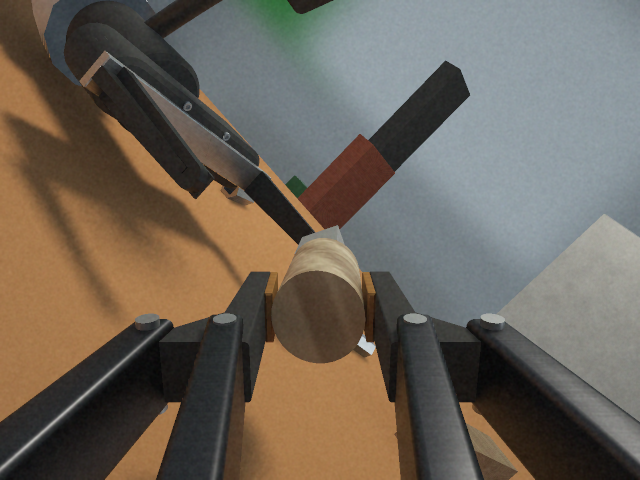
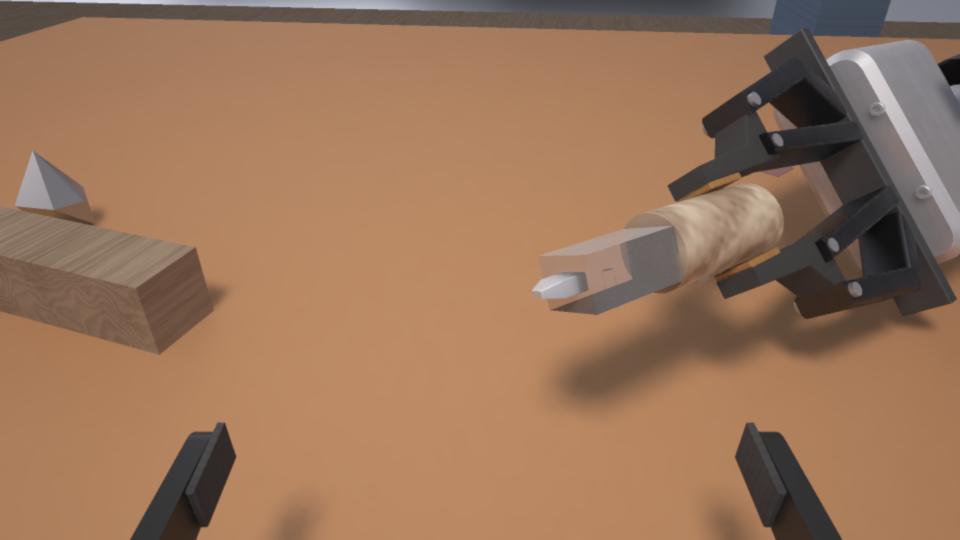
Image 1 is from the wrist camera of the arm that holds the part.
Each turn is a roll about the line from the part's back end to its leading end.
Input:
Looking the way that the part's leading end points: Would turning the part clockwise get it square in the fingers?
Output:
yes
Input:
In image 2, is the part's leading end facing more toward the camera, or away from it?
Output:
toward
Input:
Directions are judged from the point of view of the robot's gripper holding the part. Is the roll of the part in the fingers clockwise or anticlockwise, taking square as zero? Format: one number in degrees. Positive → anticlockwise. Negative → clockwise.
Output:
19.3
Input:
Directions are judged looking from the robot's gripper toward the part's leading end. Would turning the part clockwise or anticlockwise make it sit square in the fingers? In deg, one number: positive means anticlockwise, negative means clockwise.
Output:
-19.3
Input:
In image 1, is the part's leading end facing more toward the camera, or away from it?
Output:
away
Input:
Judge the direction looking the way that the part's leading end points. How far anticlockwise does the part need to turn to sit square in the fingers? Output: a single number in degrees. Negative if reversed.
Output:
-19.3
